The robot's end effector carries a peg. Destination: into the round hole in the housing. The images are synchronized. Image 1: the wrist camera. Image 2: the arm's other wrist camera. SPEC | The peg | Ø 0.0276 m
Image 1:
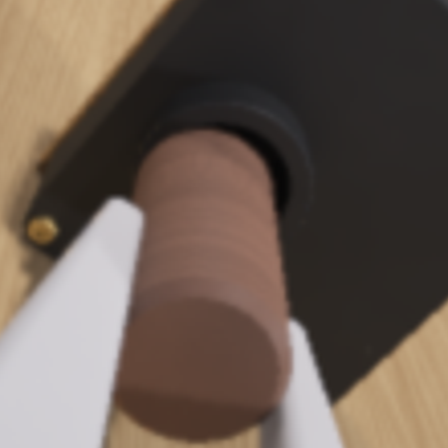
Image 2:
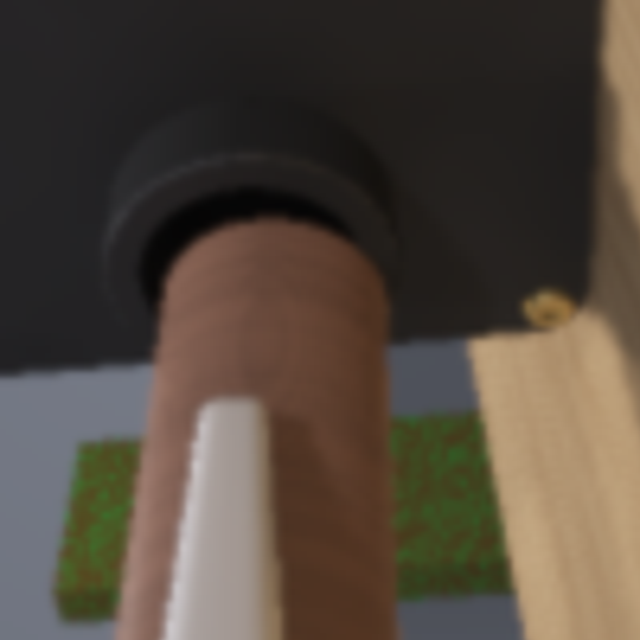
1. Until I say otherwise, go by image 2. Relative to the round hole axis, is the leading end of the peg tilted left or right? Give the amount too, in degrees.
Right, 3°
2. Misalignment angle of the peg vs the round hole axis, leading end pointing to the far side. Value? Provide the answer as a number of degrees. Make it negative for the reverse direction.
-1
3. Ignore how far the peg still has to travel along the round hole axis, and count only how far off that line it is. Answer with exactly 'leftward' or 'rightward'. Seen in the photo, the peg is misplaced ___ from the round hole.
rightward
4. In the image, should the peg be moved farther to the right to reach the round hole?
No
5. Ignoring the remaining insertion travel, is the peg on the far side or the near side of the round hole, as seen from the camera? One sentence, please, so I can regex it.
It is on the far side.
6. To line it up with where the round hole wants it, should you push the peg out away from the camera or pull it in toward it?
Pull in
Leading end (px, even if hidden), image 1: (203, 189)
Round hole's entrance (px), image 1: (221, 186)
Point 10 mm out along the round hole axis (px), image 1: (220, 210)
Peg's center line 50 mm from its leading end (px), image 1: (197, 327)
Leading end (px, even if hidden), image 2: (276, 294)
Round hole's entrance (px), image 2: (252, 276)
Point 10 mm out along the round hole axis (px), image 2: (252, 332)
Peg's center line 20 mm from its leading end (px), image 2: (269, 415)
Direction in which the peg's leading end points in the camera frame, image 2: [0.05, -0.59, 0.80]
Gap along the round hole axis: 0.08 cm
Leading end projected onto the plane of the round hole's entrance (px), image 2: (276, 290)
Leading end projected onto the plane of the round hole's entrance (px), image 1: (203, 188)
